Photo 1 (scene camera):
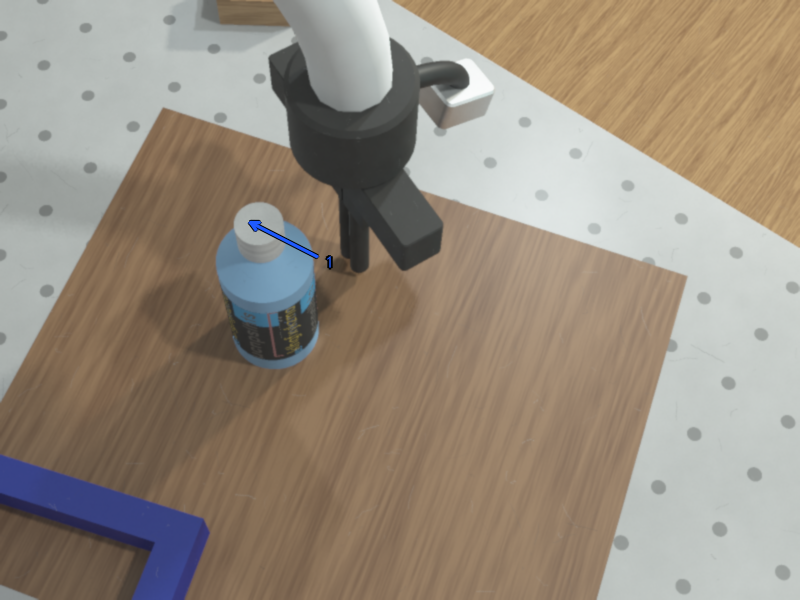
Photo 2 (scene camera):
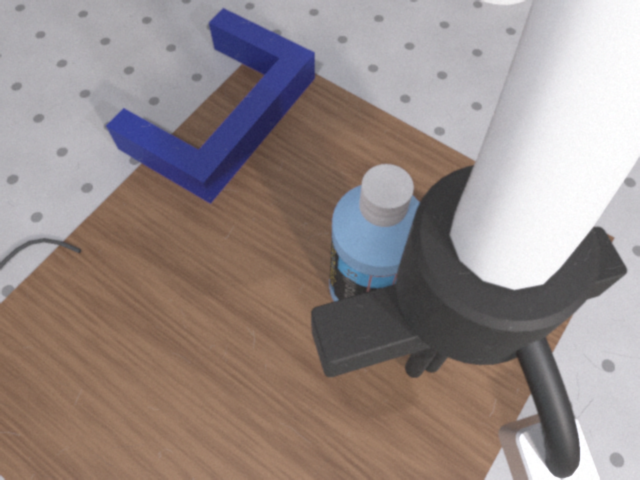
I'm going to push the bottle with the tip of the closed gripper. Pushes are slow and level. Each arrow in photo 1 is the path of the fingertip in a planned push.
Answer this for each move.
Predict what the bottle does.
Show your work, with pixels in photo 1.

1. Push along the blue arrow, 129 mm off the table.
Center of mass: [269, 290]
Path: [316, 256] to [250, 222]
The push is 129 mm up, and the edge of the base is 29 mm past the center of mass.
Tipping takes table friction over about 0.2, and most tables have more.
Answer: It starts to tip over.
